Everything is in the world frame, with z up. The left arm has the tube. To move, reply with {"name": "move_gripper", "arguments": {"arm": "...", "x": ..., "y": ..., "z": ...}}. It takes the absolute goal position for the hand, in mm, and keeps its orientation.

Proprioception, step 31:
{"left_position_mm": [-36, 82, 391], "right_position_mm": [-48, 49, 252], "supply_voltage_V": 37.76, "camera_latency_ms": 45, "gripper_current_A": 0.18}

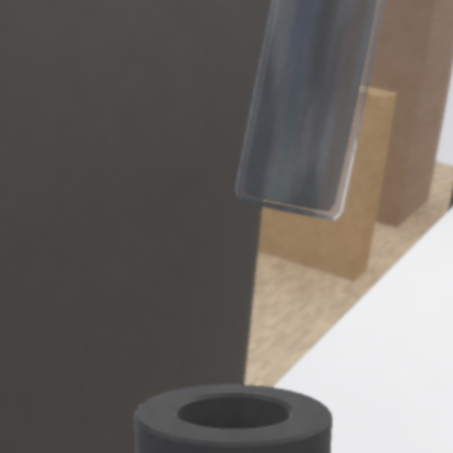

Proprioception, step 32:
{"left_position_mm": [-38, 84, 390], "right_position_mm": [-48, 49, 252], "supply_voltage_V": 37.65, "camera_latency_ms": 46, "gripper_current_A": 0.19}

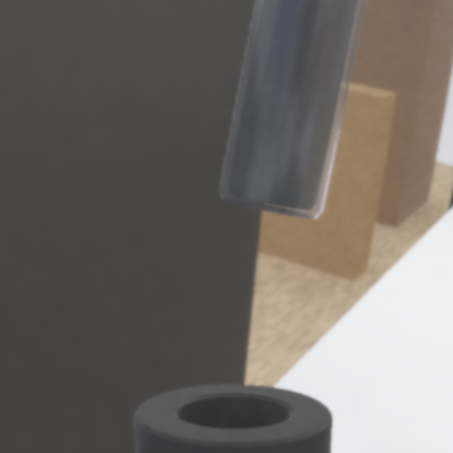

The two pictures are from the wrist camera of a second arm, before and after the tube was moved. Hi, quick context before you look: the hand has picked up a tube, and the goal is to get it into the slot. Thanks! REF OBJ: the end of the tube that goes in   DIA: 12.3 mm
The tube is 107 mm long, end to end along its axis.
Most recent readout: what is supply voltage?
37.65 V
